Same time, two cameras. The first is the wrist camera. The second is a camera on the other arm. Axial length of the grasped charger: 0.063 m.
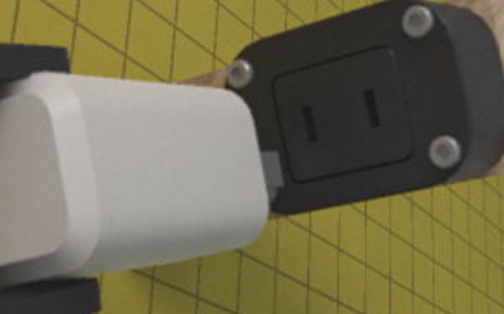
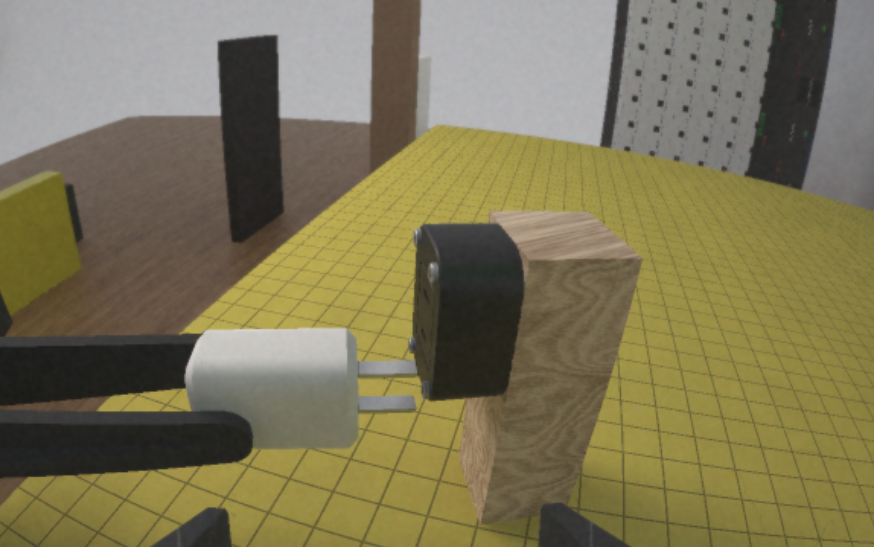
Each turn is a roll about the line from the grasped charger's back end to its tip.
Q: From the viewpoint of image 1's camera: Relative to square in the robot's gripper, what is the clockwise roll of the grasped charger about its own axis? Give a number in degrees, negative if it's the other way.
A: -6.6
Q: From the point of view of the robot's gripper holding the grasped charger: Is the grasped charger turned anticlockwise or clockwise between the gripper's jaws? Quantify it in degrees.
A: anticlockwise, 6.6 deg
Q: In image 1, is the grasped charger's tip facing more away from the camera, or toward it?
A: away
